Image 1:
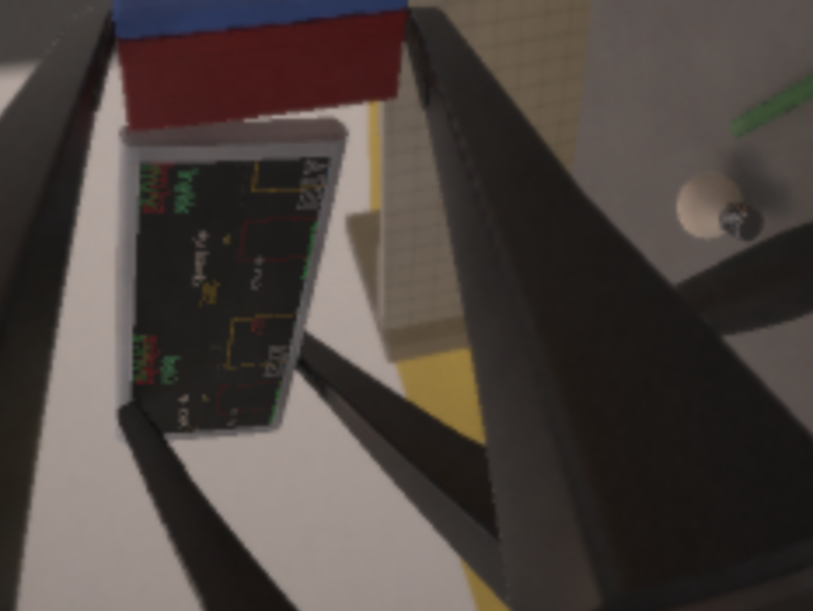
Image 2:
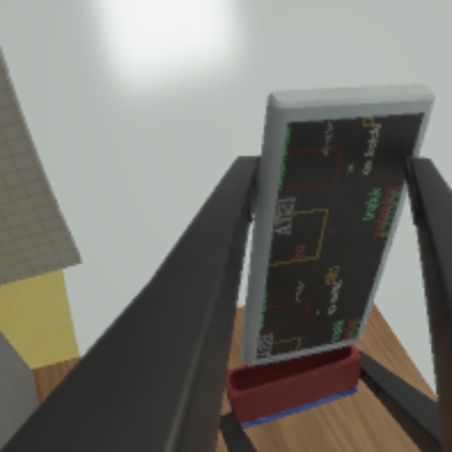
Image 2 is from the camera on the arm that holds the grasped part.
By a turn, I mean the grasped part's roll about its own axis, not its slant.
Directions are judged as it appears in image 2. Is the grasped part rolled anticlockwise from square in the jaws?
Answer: Yes
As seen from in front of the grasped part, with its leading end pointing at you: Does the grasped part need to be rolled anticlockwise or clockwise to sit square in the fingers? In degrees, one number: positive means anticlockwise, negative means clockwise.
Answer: 23
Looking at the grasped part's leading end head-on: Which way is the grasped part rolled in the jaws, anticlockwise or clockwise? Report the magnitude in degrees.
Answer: Clockwise, 23°
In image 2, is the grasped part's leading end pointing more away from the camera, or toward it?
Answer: Away
